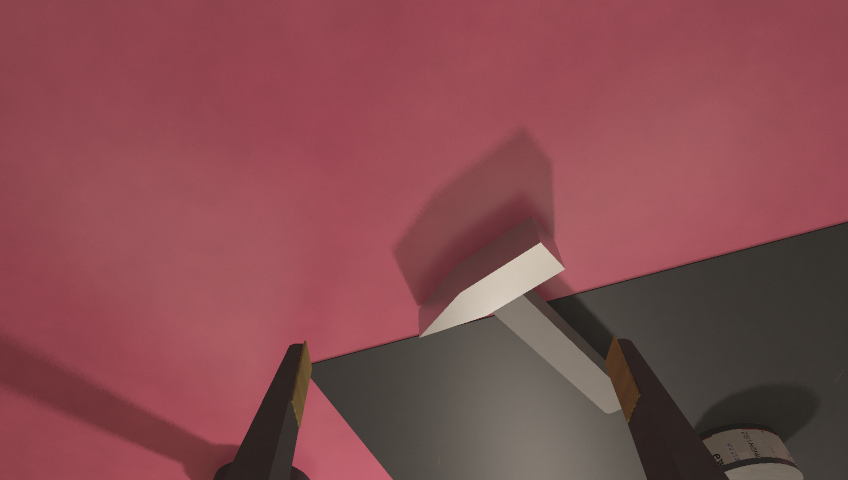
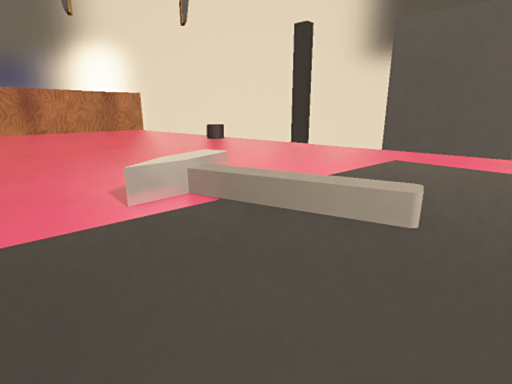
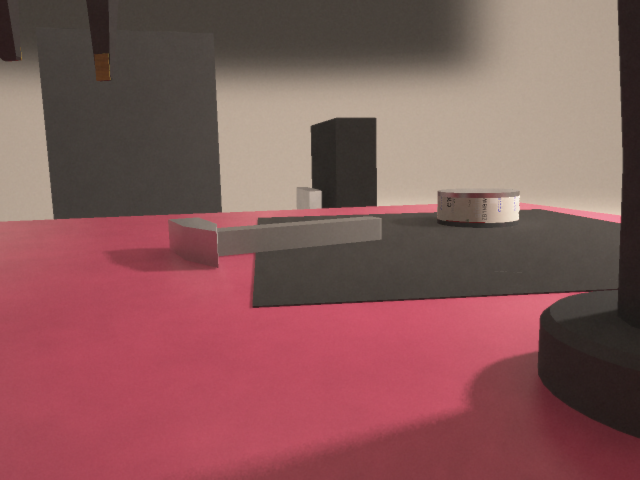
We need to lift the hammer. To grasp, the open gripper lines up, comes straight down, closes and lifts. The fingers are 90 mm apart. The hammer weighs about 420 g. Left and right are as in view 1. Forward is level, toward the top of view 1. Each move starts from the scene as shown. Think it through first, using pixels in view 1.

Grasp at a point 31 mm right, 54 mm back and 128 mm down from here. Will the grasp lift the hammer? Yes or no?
Open fingertips: (414, 239) and (572, 237)
Their height above the table: 9 mm
Way in: clear.
The fingers overlap it by 16 mm from their tips.
They meet a corner or a slope.
That's too steep for friction to hold.
Answer: No

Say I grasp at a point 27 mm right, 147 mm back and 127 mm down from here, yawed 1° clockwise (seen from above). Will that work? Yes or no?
Open fingertips: (409, 348) and (541, 348)
Their height above the table: 10 mm
Way in: a finger hits the hammer at (544, 358).
Answer: No

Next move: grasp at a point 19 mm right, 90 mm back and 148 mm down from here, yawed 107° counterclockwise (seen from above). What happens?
Open fingertips: (446, 210) and (482, 312)
Their height above the table: -10 mm
Way in: a finger hits the table at (475, 326).
Answer: A finger hits the table on the way in.

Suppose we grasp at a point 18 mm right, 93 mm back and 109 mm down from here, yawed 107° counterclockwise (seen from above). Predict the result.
Open fingertips: (450, 253) and (488, 358)
Their height above the table: 28 mm
Way in: clear.
Between the pads: nothing. They close 3 mm short of it.
Answer: The fingers miss it, and close on air.

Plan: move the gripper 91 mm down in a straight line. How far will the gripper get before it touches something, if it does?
Path of the gripper's tip: (459, 352) to (444, 192)
Height above the table: 137 mm to 46 mm
Nothing is in the way.
Answer: All the way

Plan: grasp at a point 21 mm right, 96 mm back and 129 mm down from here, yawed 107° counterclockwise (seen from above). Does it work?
Open fingertips: (453, 237) and (488, 339)
Their height above the table: 9 mm
Way in: clear.
The fingers overlap it by 17 mm from their tips.
Width at the pads: 28 mm
Once gripped, the pads press on it about 10° from head-on.
Weight: about 420 g
Center of mass: (499, 284), 18 mm horizontally from the middle of where it's gripped
The pads can hold that.
Answer: Yes.

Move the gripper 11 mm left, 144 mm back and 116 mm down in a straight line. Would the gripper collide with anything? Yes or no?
Path of the gripper's tip: (459, 352) to (420, 359)
Height above the table: 137 mm to 21 mm
Nothing is in the way.
Answer: No
